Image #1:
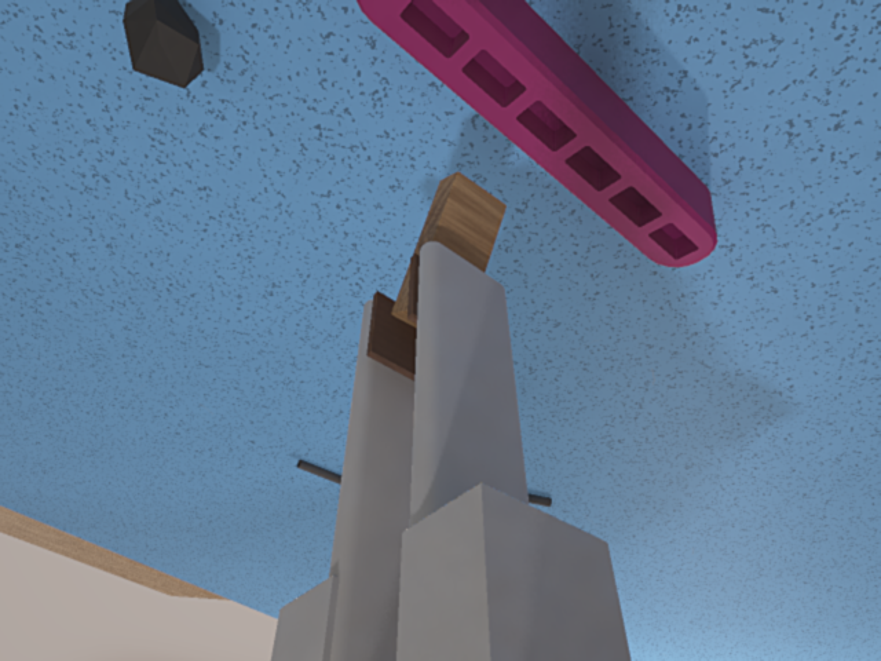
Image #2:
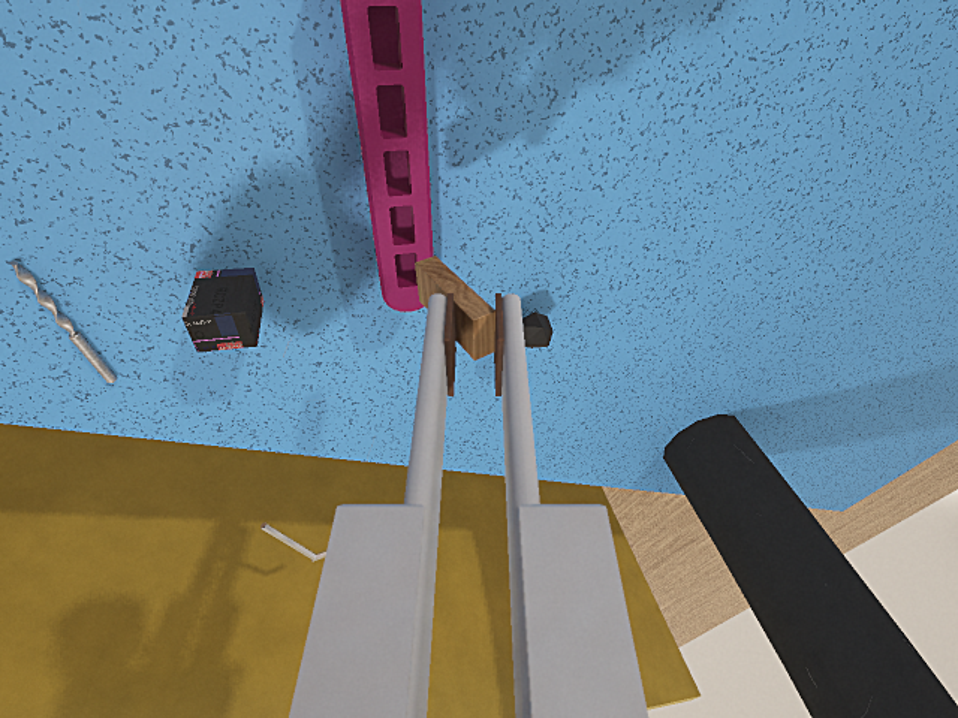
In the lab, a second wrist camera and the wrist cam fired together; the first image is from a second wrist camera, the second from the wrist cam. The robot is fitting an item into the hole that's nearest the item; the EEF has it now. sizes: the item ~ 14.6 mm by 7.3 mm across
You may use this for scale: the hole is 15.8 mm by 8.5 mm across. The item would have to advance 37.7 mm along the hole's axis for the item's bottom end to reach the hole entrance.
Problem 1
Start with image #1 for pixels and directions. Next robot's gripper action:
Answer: Swing the item's rear end 9° right and 16° toward the camera, pivoting on its tip. Shift the item 0.8 mm right and 3.5 mm toward the camera. Then slide it straight in.
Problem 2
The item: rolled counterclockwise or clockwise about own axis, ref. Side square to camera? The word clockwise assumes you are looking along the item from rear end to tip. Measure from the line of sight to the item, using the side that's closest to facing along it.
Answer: clockwise
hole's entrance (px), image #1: (494, 79)
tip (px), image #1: (473, 192)
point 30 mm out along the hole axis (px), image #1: (482, 158)
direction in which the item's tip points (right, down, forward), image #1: [0.31, -0.90, 0.29]
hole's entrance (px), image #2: (402, 225)
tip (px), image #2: (427, 278)
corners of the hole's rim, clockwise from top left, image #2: (389, 207), (412, 205), (415, 243), (393, 245)
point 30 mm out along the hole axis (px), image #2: (413, 270)
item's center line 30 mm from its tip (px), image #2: (478, 329)
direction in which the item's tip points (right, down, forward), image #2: [-0.54, -0.56, 0.63]
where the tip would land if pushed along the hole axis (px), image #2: (411, 221)
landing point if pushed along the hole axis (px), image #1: (489, 91)
